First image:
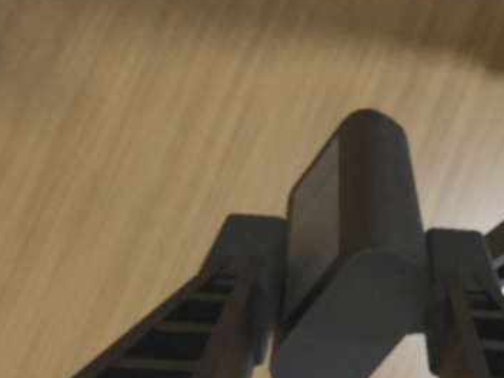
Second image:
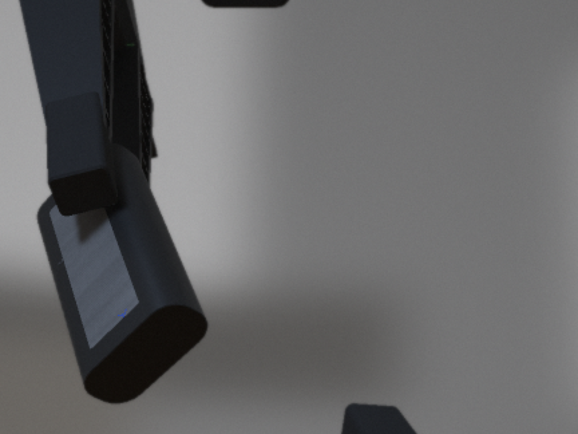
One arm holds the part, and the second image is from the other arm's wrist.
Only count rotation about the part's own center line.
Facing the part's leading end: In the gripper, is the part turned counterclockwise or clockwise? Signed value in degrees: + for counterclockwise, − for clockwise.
32
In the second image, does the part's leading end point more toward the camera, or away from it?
Toward
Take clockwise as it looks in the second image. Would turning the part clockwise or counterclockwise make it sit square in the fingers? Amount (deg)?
Clockwise, 32 deg
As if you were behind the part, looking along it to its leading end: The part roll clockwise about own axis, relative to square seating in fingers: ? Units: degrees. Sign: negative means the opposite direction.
32
